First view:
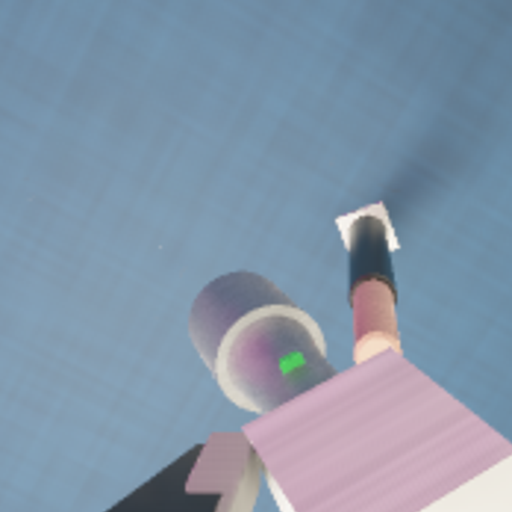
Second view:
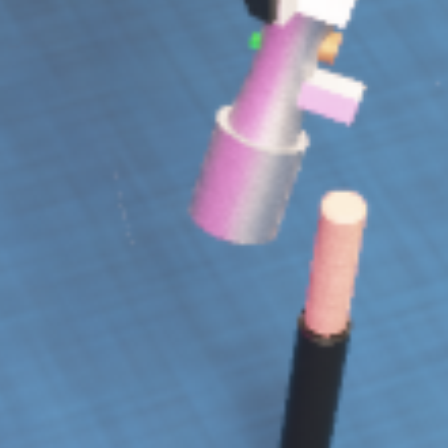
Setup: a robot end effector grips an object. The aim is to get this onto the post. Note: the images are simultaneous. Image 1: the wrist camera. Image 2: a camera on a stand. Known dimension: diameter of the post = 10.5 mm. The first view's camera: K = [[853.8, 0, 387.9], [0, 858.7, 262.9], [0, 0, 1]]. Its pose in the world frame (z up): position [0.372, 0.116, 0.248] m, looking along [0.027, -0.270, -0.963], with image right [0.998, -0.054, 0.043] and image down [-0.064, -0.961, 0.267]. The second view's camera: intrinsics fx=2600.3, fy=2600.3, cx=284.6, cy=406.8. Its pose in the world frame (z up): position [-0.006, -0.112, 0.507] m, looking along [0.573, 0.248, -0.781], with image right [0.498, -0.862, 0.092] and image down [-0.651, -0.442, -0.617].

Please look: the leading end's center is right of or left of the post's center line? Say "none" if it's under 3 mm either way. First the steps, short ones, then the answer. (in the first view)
Leading end at (238, 319), post at (377, 355)
Gap along the axis ≈ 10.8 mm
Pushed straight on, it lands at (244, 302)
Its miss has a component of 139.0 px left
Scale that way ≈ 4.58 px/mm
Offset = 139.0 / 4.58 = 30.3 mm
Final answer: left
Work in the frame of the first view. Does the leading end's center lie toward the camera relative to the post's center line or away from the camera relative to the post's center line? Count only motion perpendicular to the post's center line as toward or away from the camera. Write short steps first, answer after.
The first view: leading end at (238, 319), post at (377, 355)
The second view: leading end at (232, 220), post at (344, 204)
Let g be the gap along the axis, d the offset away from the first view's camera, and s the offset to the right in the first view
s ≈ -30.4 mm
In the first view it looks -9.8 mm out along the axis: 0.37 g + 0.91 d + 0.2 s = -9.8
In the second view it looks -7.6 mm out along the axis: 0.69 g - 0.4 d + 0.61 s = -7.6
Solving: g = 10.9 mm, d = -8.5 mm
Final answer: toward
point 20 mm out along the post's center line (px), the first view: (380, 393)
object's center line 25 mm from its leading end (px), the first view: (274, 362)
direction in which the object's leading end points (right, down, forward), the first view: [-0.41, -0.25, 0.88]
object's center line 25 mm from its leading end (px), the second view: (264, 123)
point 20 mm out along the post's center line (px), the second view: (354, 143)
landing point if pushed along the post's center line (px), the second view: (228, 253)
